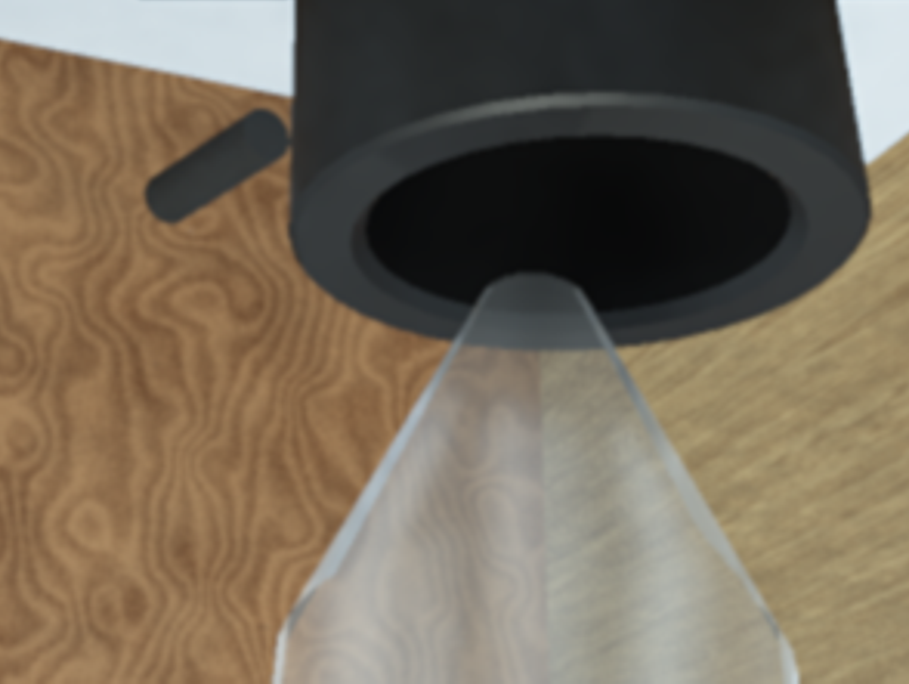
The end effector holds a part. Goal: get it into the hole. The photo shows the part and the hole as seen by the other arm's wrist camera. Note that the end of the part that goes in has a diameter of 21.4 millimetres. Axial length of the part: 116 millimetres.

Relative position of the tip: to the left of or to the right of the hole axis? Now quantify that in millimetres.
left, 2.4 mm
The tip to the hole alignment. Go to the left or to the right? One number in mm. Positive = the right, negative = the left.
2.4
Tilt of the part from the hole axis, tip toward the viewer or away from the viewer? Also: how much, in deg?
away, 15.8°
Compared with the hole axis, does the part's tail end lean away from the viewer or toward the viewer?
toward
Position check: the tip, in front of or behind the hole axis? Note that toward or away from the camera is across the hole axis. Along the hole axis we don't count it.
in front
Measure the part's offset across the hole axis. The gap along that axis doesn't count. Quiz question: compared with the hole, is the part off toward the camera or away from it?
Toward it
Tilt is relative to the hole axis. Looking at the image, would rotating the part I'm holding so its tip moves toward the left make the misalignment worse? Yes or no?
No
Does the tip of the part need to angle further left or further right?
Further left
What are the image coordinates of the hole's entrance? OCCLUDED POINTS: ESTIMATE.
(576, 243)
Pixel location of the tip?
(533, 308)
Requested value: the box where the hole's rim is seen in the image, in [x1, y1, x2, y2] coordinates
[366, 143, 792, 326]
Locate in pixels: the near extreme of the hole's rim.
(573, 143)
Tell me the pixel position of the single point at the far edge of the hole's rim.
(580, 326)
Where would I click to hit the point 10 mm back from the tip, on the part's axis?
(533, 484)
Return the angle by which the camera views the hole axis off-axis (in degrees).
65.0°
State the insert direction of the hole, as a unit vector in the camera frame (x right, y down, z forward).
[0.01, -0.82, 0.57]
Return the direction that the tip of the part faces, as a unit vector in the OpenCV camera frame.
[0.08, -0.64, 0.76]
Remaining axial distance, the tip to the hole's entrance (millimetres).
4.5 mm
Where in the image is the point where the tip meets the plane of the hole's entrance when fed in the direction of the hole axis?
(528, 225)
